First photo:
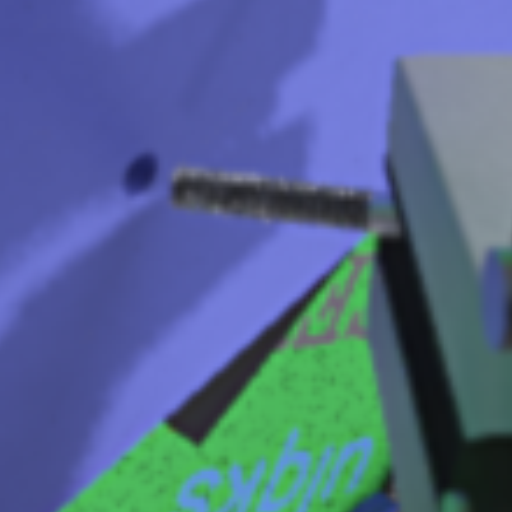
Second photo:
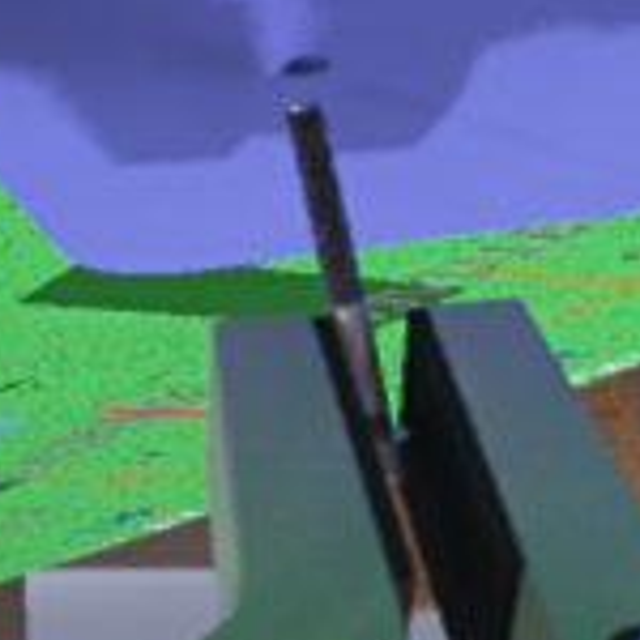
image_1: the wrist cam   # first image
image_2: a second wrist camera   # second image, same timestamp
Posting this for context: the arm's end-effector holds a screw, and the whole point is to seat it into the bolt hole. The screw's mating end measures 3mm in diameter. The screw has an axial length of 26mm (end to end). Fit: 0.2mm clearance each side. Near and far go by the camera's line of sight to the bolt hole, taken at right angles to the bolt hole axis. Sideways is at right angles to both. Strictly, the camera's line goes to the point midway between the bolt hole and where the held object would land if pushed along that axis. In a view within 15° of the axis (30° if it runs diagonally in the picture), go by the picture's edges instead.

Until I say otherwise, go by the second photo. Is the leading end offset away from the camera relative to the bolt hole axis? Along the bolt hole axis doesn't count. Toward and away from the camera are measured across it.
yes
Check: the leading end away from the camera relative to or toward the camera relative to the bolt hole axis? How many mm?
away, 1.2 mm
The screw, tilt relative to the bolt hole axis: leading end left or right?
left
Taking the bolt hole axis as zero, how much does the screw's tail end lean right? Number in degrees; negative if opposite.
6
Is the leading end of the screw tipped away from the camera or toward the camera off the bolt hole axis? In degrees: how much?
toward, 25°
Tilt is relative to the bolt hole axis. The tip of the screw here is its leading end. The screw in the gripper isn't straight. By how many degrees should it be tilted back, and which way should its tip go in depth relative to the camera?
25°, tip away from the camera
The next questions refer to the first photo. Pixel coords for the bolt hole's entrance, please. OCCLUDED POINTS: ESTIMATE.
(140, 174)
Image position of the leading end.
(176, 187)
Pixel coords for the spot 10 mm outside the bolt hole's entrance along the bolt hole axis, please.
(246, 245)
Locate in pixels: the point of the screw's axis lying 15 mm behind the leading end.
(389, 213)
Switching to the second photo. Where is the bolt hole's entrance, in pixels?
(306, 66)
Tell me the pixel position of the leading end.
(301, 104)
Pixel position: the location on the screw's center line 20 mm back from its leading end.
(364, 387)
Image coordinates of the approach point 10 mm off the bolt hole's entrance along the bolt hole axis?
(323, 207)
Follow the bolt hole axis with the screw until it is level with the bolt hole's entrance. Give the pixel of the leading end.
(297, 74)
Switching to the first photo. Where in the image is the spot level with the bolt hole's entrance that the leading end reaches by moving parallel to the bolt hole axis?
(153, 172)
